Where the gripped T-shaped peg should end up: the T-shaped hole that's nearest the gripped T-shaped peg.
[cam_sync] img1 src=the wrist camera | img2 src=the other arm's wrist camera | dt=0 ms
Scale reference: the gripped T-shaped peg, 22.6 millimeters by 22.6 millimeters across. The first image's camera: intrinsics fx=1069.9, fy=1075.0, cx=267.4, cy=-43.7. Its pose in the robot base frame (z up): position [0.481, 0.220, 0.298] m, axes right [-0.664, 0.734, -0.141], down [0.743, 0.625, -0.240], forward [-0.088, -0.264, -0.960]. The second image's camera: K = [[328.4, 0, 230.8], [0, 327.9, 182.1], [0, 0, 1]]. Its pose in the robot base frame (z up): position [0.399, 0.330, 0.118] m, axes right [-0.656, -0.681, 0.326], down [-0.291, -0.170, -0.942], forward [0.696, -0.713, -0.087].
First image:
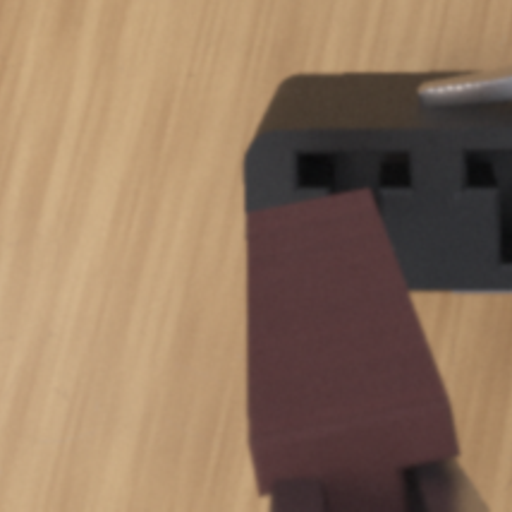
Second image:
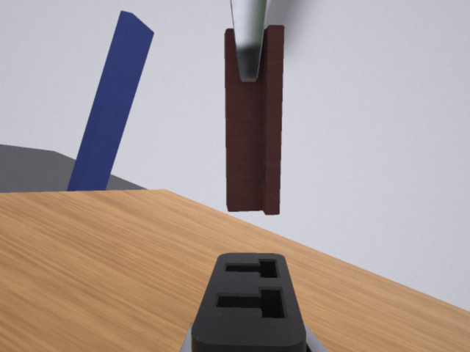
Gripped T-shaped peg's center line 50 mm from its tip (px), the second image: (251, 100)
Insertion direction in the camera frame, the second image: [0.01, 1.00, 0.08]
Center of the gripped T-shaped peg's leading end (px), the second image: (250, 208)
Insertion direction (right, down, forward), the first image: [0.12, -0.10, 0.99]
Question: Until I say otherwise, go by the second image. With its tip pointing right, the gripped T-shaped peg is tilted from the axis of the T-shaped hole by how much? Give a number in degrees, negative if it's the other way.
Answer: -1
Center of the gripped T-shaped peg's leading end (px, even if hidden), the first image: (319, 259)
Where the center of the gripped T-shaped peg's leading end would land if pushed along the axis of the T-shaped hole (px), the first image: (328, 209)
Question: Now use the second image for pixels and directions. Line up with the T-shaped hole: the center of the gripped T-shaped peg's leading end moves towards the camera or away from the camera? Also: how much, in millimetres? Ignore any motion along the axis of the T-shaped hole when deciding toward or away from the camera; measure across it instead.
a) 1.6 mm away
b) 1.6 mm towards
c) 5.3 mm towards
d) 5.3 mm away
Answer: c
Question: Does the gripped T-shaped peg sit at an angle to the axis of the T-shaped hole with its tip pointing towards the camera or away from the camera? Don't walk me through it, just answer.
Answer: Away
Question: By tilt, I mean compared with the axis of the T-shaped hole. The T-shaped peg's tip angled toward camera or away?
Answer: away
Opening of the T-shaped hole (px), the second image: (250, 267)
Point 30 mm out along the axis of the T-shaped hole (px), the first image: (348, 266)
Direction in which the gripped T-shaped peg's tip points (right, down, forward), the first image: [-0.02, -0.08, 1.00]
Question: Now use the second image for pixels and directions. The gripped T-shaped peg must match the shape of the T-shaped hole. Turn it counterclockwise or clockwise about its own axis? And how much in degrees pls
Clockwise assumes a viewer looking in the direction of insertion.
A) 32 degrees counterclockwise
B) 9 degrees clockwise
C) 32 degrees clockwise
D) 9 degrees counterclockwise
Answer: B
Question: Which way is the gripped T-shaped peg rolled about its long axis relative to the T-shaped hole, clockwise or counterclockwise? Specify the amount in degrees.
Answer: Counterclockwise, 9 degrees
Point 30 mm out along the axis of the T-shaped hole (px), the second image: (250, 203)
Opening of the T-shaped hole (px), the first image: (354, 210)
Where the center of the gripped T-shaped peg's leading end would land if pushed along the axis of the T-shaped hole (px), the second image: (251, 263)
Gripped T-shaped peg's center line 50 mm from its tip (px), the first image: (345, 393)
